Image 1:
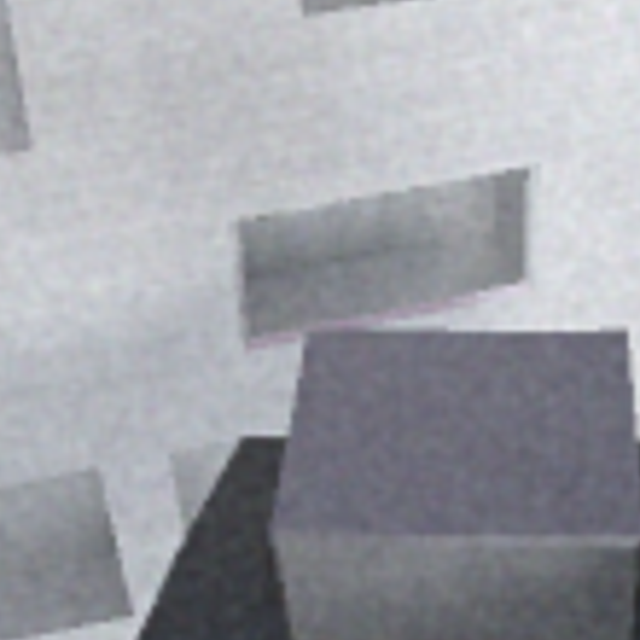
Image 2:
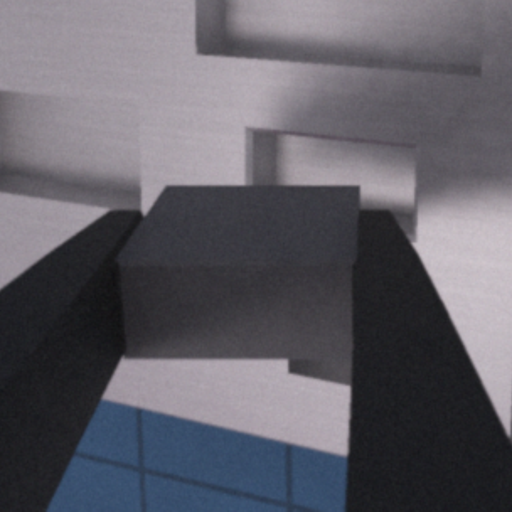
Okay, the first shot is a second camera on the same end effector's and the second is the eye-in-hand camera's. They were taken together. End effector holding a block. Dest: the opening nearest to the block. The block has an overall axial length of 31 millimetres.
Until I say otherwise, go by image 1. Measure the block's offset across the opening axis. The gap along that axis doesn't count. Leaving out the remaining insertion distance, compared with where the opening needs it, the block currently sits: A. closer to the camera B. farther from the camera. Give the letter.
A
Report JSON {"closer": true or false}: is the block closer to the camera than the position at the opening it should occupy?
{"closer": true}
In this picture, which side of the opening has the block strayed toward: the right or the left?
It has strayed toward the right.
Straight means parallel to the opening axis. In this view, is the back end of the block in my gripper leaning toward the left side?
Yes
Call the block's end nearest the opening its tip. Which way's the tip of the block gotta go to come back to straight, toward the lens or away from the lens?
Toward
